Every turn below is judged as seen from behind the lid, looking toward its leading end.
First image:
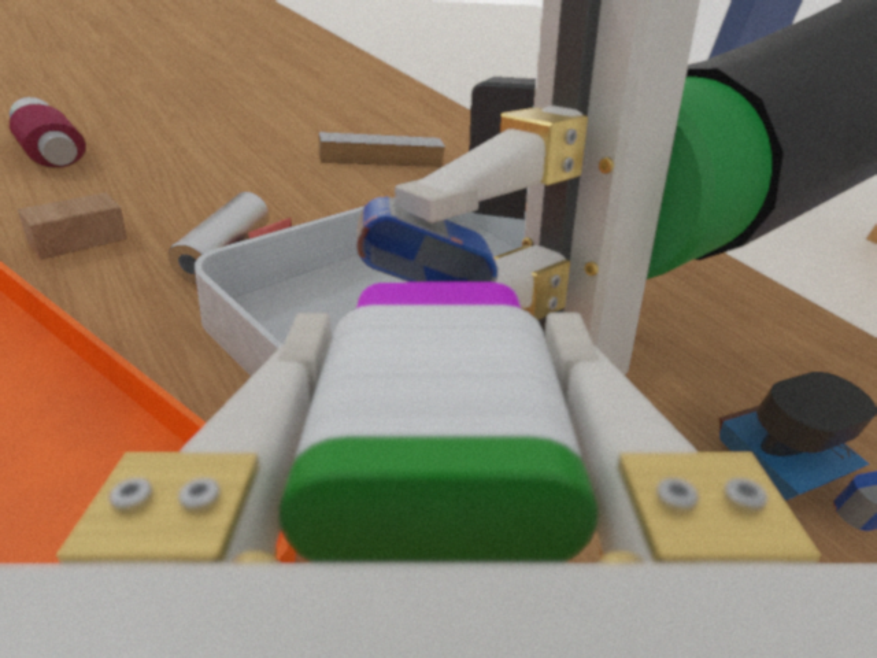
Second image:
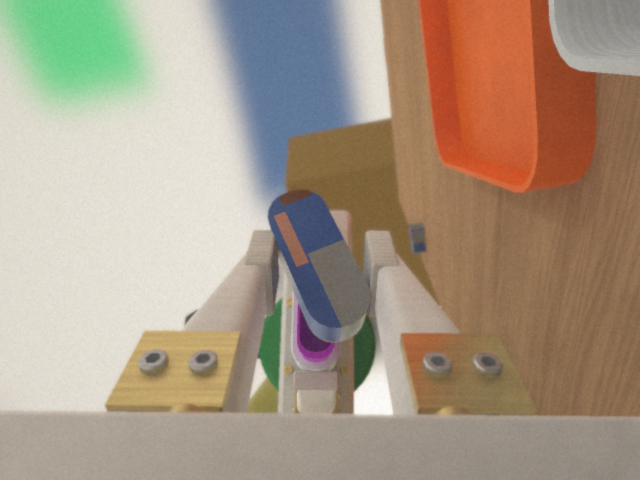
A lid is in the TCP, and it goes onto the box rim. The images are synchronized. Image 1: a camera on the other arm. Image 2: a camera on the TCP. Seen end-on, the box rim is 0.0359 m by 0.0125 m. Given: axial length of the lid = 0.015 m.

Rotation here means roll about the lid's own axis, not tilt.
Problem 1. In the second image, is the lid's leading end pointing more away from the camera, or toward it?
Away
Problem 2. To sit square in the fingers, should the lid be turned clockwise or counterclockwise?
Clockwise
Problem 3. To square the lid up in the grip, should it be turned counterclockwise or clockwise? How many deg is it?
Clockwise, 24 degrees
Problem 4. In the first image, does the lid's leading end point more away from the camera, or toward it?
Toward
